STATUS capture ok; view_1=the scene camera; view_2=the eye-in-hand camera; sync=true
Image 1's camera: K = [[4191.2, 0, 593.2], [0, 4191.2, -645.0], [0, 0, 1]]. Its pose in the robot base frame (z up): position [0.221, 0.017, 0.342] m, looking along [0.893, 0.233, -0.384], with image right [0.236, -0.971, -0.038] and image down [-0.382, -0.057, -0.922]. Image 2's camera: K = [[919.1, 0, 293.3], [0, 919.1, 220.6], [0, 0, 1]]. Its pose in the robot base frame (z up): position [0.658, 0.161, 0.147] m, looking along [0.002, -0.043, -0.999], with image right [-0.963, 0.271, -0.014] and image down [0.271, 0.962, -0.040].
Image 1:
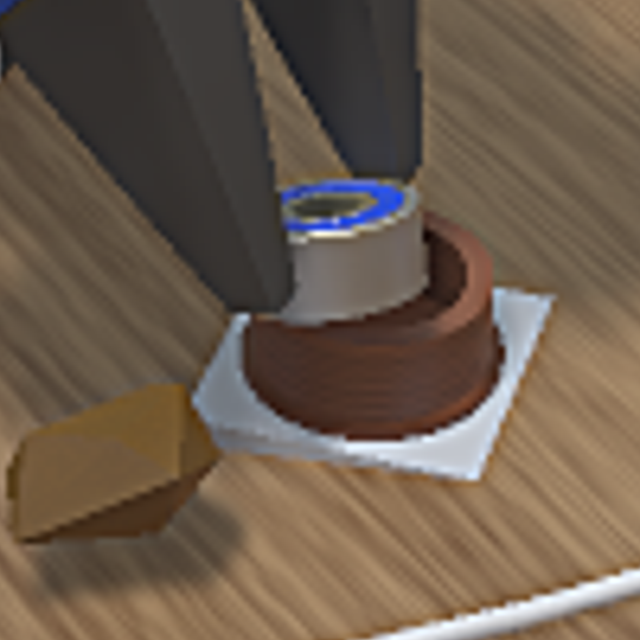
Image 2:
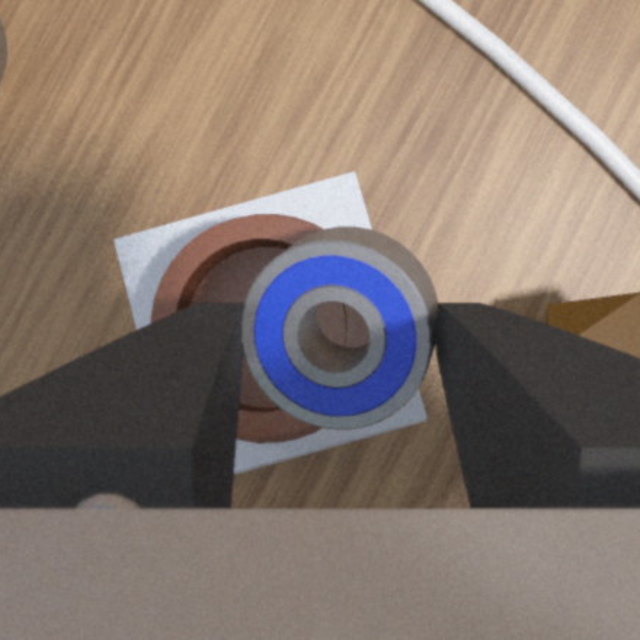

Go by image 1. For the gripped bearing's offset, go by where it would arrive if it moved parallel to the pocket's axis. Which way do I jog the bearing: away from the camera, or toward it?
away

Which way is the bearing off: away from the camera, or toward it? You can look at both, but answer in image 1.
toward

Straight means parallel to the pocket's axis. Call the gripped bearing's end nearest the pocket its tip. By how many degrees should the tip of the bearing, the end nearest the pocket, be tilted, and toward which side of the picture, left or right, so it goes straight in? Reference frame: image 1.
8° to the left

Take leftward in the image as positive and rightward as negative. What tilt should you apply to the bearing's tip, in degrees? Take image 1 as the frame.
8°

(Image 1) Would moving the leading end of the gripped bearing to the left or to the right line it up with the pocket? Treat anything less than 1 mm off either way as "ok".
Right

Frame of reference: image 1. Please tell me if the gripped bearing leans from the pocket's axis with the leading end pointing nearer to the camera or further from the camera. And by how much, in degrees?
19° nearer

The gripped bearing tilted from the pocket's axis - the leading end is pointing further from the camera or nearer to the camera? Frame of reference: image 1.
Nearer

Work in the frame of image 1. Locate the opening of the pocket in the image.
(376, 272)

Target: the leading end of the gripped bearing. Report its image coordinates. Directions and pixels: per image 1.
(334, 290)

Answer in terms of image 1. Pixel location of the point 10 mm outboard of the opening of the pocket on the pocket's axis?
(379, 210)

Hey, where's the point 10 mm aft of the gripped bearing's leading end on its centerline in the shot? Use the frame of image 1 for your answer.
(326, 215)

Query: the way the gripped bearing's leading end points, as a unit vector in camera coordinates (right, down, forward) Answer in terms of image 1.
[0.10, 0.99, 0.10]

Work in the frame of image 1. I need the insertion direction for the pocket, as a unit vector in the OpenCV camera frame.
[-0.06, 0.91, 0.41]

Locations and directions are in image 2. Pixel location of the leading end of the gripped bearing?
(349, 314)

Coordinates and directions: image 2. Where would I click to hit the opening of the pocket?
(260, 324)

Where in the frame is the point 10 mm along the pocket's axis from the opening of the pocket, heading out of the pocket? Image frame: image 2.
(254, 322)

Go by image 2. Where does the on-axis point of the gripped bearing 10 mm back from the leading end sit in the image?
(335, 334)

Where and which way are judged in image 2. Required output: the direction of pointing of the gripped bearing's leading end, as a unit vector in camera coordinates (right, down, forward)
[0.24, -0.15, 0.96]

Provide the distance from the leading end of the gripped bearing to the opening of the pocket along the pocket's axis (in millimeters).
5.4

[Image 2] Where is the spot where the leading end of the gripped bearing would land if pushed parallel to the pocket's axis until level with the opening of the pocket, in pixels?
(348, 315)

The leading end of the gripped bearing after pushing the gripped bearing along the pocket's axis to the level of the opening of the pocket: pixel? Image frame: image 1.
(332, 323)

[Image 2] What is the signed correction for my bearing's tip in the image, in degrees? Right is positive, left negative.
-11°

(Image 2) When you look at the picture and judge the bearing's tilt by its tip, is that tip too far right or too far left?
The tip is too far right.
